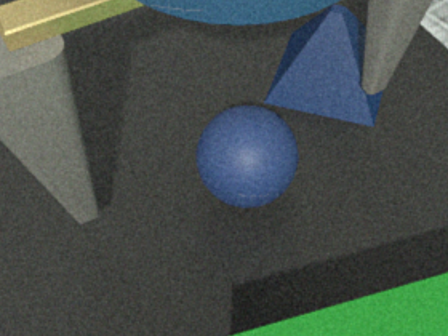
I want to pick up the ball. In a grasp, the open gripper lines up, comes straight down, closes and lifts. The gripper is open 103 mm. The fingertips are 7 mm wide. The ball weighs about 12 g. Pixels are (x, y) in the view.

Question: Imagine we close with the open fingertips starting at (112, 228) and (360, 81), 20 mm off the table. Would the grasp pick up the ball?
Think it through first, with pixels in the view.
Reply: Way in: clear.
The fingers overlap it by 14 mm from their tips.
Width at the pads: 32 mm
Once gripped, the pads press on it about 10° from head-on.
Weight: about 12 g
Center of mass: (247, 156), 1 mm horizontally from the middle of where it's gripped
The pads can hold that.
Answer: Yes
